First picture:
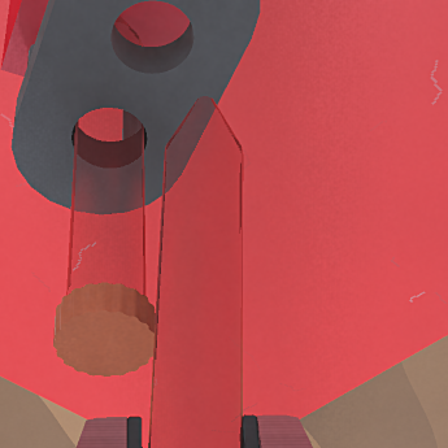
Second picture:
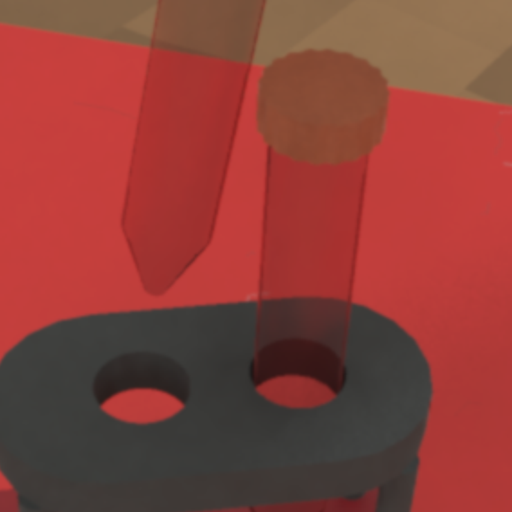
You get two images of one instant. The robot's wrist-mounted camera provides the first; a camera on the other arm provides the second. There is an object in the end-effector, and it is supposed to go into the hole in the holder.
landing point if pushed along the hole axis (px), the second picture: (155, 333)
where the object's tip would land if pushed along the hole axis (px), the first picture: (202, 71)
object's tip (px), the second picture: (154, 288)
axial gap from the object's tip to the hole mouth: 8 mm
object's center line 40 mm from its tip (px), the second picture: (204, 38)
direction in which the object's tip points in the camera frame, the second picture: [-0.18, 0.70, 0.69]

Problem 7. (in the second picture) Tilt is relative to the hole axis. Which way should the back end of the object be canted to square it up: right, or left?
It should be canted left.

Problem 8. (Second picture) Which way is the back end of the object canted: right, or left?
It's canted right.

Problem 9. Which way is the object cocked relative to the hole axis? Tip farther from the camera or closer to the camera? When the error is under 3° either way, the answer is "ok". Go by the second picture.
ok
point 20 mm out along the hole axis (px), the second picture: (140, 275)

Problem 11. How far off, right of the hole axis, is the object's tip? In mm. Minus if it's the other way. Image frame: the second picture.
+2

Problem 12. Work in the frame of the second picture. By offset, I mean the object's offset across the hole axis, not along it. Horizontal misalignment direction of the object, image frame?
right
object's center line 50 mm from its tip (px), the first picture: (197, 373)
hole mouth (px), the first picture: (152, 38)
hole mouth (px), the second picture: (142, 386)

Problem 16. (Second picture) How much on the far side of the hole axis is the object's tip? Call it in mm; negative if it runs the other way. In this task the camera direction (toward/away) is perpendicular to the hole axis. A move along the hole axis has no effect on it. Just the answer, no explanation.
+10

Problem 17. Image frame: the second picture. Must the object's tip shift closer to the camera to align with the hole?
yes
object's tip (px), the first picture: (205, 103)

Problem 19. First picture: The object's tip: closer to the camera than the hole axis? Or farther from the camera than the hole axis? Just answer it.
farther

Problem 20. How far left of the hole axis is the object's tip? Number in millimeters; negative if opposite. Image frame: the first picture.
-8

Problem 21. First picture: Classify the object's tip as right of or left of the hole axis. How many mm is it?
right, 8 mm

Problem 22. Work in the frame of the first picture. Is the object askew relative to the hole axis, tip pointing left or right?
right

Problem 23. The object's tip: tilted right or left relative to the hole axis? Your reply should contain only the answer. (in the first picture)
right
